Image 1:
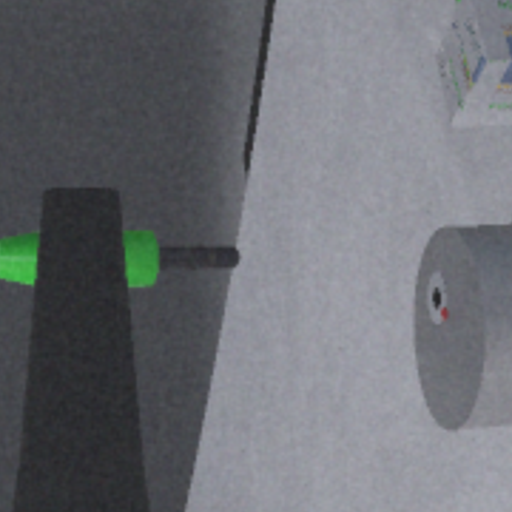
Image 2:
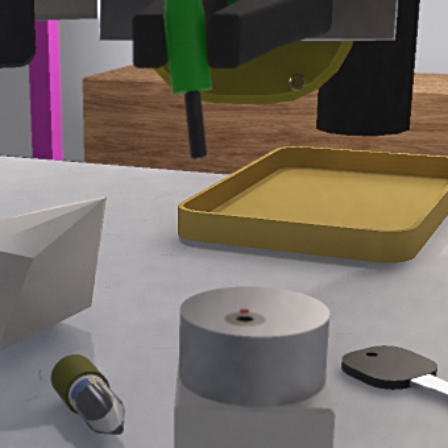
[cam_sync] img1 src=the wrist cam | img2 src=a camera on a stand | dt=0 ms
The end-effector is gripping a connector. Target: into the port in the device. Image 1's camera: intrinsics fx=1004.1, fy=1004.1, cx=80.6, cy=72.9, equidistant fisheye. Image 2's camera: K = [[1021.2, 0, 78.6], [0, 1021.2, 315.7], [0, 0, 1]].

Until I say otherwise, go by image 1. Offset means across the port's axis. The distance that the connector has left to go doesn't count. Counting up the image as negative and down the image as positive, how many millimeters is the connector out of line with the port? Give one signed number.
-7.6 mm

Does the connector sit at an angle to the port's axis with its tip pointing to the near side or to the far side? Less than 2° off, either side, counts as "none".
Far side

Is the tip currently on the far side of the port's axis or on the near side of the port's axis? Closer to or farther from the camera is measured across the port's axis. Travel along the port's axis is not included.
Near side

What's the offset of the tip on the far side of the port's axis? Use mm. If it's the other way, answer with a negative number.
-7.8

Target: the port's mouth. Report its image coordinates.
(437, 298)

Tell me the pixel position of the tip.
(236, 257)

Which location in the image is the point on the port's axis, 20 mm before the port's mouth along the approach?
(321, 303)

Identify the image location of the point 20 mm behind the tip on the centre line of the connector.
(110, 258)

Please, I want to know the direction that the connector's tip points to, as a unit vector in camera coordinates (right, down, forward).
[0.97, 0.04, 0.24]

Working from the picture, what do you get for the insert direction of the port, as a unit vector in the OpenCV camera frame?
[1.00, 0.00, 0.00]

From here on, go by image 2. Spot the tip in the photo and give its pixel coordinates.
(199, 158)

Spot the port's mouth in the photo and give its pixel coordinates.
(245, 319)

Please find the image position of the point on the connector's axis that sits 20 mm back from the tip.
(189, 62)

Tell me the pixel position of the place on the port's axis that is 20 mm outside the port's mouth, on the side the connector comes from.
(247, 231)

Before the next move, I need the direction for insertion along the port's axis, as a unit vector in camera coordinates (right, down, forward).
[0.03, 0.94, 0.34]

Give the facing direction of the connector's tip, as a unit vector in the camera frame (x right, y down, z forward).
[0.12, 0.99, 0.12]

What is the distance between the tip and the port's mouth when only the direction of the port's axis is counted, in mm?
35.1

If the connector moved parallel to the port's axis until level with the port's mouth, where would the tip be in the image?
(196, 314)

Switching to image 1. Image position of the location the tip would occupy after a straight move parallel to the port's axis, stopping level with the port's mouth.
(452, 250)

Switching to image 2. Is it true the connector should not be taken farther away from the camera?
Yes

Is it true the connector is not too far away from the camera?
No

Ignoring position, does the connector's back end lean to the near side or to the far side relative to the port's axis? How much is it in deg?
12° to the far side
